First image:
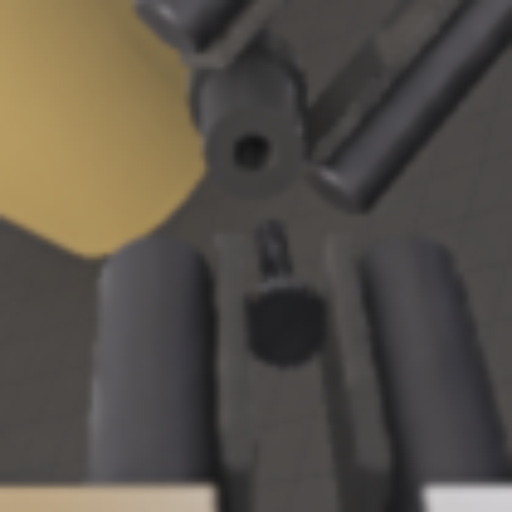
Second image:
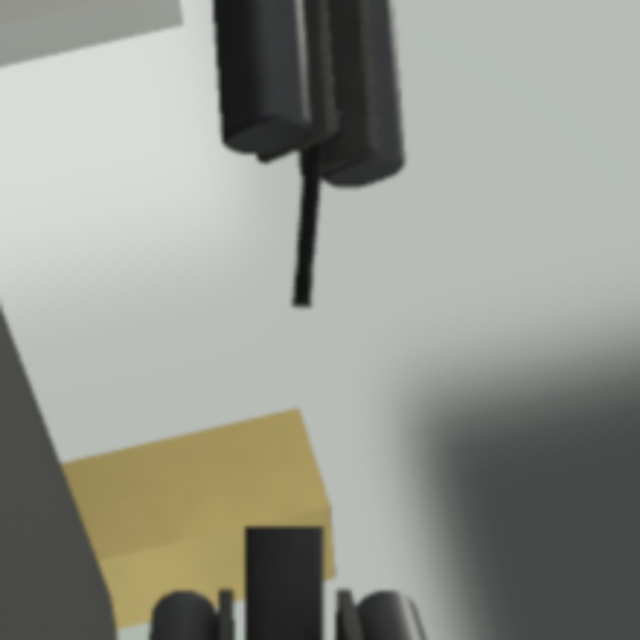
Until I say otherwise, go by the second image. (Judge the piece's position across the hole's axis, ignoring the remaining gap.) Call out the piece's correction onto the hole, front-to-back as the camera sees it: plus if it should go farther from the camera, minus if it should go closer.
+2.3 mm
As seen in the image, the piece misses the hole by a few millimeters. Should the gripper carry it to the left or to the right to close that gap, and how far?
To the left, 2.3 mm
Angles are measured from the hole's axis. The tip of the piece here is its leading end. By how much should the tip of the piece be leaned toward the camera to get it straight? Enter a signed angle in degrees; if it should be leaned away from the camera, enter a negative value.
3.9°
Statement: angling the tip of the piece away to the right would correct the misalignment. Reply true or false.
true
